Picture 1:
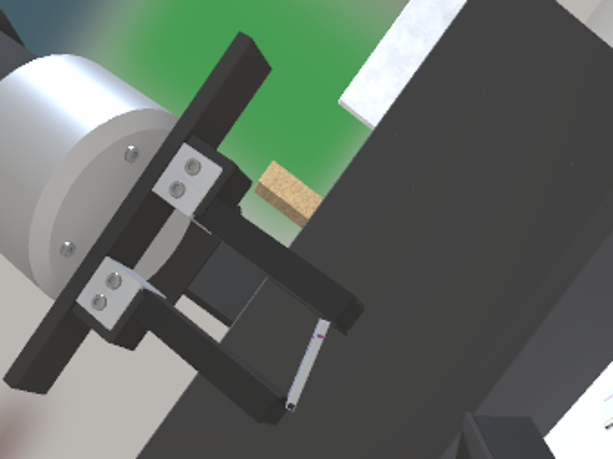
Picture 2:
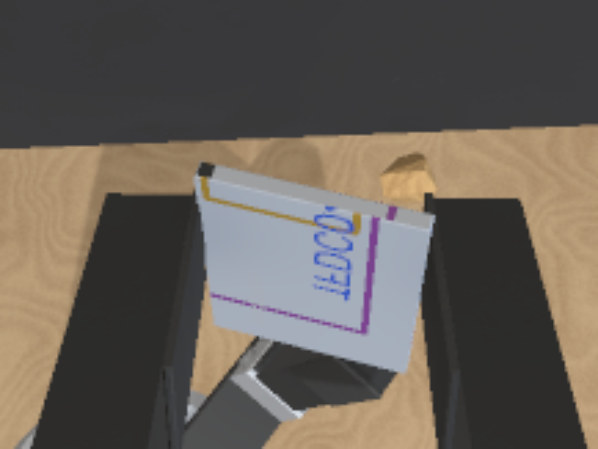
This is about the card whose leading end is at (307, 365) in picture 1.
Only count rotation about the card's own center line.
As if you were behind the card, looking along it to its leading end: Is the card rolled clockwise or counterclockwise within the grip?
clockwise

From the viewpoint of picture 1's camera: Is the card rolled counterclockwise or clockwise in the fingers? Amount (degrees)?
counterclockwise, 15°

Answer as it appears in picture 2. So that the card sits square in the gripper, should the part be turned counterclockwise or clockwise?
counterclockwise

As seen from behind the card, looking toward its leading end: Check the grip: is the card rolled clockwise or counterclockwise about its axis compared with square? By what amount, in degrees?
clockwise, 15°
